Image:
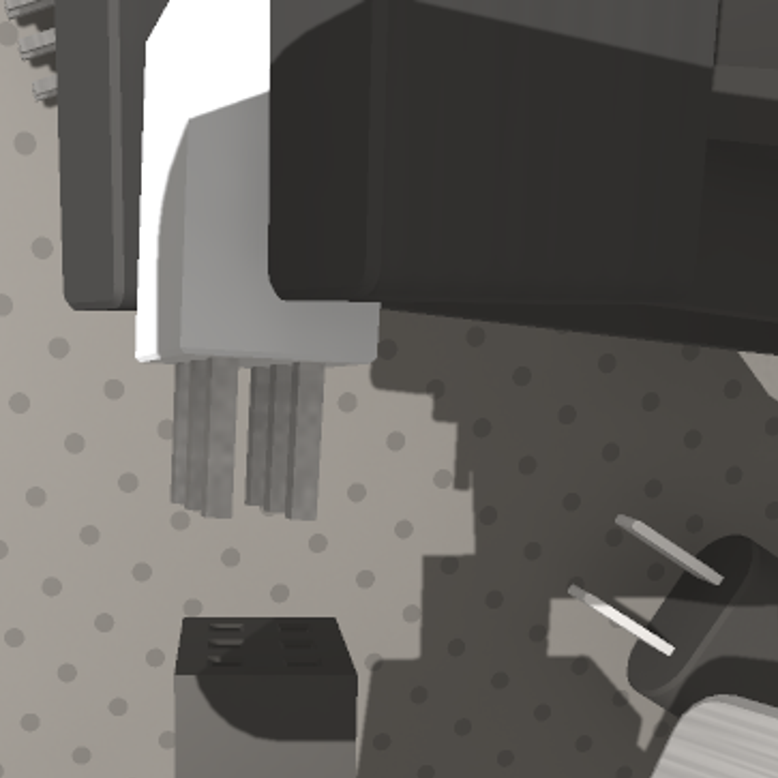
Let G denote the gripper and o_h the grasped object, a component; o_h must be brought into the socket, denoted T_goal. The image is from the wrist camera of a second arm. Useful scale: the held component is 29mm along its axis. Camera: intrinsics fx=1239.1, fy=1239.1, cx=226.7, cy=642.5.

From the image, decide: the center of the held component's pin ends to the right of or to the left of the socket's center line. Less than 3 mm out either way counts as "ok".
ok

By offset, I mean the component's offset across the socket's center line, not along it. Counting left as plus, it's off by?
1.6 mm

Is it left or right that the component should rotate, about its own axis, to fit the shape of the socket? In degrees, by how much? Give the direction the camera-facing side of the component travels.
13 deg left

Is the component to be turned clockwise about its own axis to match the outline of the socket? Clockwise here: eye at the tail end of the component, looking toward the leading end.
yes

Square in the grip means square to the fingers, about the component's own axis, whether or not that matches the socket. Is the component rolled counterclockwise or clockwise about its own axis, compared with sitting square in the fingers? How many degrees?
17 deg clockwise

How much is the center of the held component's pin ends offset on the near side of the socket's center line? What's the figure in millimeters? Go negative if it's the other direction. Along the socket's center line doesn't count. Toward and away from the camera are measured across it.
8.2

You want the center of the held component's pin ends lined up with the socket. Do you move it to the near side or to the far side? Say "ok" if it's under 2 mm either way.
far side

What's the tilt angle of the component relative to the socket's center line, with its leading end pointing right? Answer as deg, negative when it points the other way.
-2

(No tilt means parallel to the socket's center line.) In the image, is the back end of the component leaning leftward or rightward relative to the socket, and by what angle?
Rightward, 2°

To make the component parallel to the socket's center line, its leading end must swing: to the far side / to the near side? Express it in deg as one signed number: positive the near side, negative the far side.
-3

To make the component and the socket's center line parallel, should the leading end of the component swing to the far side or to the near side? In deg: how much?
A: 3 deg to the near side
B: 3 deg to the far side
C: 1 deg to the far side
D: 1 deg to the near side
B

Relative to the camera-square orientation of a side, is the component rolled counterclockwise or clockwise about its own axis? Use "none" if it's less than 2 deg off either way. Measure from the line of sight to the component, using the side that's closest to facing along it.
counterclockwise

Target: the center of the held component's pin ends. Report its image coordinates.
(238, 510)

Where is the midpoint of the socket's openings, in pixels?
(262, 643)

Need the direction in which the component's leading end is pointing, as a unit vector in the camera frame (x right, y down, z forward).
[-0.04, 0.98, 0.18]

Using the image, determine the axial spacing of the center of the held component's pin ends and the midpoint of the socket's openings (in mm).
10.6

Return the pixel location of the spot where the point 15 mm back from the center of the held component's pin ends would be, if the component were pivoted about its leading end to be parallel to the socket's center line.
(239, 259)

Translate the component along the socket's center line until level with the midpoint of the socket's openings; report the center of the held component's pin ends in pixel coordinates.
(238, 674)

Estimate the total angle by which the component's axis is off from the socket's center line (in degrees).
4
